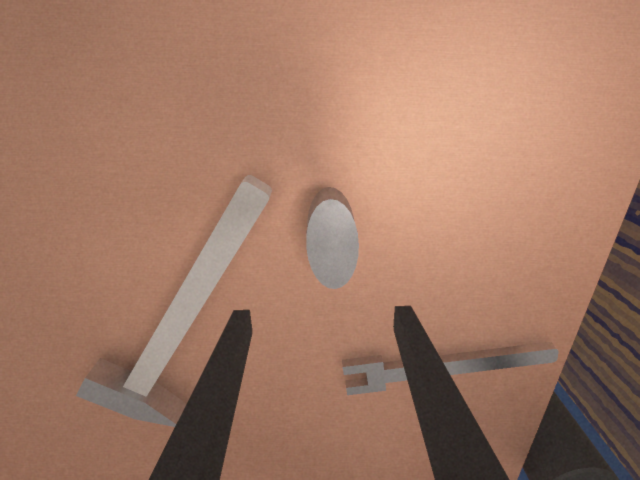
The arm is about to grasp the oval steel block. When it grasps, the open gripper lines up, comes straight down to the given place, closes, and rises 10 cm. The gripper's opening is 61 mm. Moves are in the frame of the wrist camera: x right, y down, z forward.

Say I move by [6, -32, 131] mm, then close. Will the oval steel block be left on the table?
No
